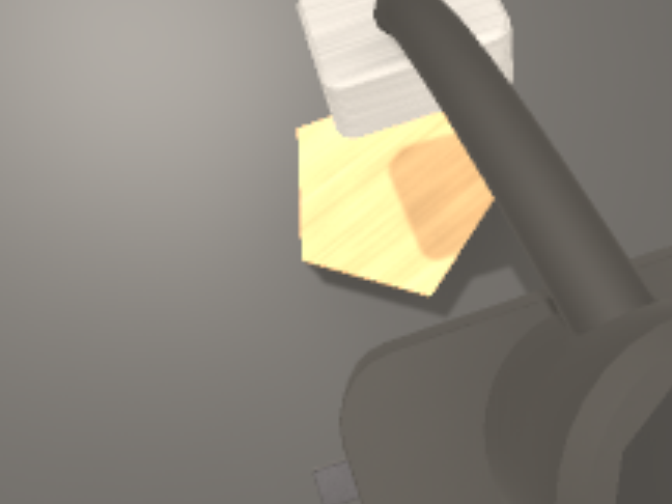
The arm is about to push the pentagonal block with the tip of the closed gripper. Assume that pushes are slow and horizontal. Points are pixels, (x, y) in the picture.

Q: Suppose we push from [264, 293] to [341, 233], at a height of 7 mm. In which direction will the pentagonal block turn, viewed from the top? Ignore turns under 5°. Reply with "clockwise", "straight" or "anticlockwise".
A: straight
